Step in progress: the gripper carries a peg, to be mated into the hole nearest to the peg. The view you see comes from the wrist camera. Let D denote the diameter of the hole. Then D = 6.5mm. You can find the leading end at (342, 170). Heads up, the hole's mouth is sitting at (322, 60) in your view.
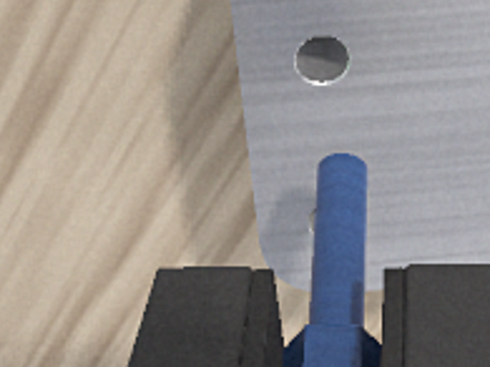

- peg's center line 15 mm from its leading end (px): (338, 271)
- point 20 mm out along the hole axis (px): (338, 157)
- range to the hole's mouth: 15.0 cm
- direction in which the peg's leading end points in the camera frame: [0.00, -0.82, 0.57]
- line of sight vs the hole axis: 32°
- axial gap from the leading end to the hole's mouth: 13 mm
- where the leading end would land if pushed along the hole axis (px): (332, 109)

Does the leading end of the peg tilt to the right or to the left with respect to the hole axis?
right

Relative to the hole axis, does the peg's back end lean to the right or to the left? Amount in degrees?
9° left

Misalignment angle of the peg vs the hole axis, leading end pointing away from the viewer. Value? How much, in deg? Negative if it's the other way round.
-11

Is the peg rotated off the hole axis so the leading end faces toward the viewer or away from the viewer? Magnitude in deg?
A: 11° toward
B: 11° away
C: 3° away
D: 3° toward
A

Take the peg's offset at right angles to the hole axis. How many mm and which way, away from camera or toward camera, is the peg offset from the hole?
7 mm away from the camera.

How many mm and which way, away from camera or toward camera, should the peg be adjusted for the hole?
7 mm toward the camera.
